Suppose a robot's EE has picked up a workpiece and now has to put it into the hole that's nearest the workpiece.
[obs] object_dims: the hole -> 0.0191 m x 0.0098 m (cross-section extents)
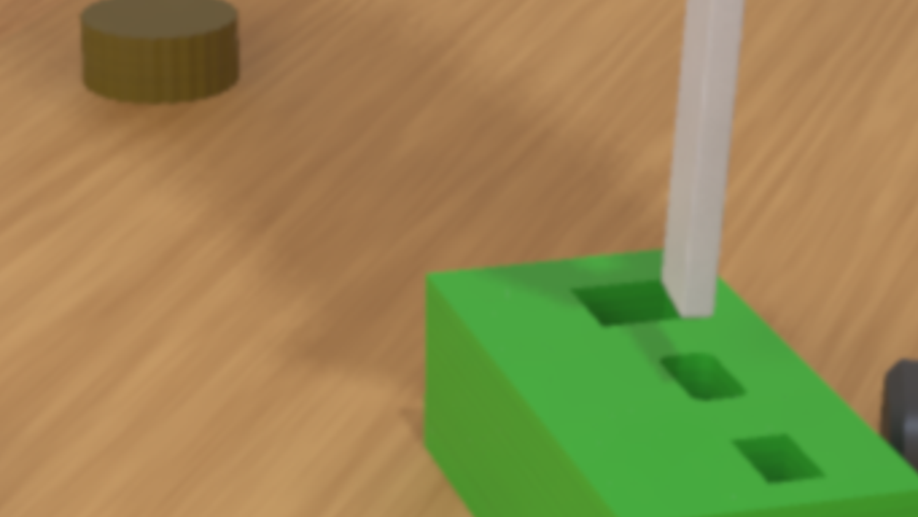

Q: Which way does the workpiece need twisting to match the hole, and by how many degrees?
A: Counterclockwise, 7°
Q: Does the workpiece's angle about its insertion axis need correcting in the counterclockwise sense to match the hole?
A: Yes.
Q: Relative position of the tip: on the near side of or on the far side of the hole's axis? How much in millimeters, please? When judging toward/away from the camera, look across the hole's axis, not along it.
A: Near side, 2.0 mm
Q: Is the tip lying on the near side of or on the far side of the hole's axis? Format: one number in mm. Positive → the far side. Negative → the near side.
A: -2.0
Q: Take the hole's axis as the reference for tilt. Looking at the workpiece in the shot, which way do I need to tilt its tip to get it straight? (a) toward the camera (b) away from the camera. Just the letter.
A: a
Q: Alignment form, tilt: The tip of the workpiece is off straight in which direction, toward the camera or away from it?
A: The tip is off straight by 2° away from the camera.
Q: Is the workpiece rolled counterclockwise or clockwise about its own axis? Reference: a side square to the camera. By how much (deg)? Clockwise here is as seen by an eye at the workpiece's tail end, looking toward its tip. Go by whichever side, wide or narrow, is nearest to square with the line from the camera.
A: Counterclockwise, 16°
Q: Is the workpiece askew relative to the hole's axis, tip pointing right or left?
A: Left
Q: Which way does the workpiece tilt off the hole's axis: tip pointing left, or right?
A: Left
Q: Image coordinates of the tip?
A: (686, 301)
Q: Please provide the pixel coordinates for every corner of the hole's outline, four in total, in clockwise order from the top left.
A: (654, 357), (709, 351), (751, 395), (694, 402)
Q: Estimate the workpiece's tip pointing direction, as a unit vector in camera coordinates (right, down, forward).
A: [-0.02, 0.86, 0.50]
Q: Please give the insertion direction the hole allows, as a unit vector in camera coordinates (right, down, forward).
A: [0.01, 0.88, 0.47]
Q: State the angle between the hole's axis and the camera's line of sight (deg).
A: 67°
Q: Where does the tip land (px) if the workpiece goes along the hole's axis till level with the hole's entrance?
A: (682, 380)
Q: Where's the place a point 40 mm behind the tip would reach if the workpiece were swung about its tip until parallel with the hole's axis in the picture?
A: (699, 62)
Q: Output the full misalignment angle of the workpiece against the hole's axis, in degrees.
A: 3°
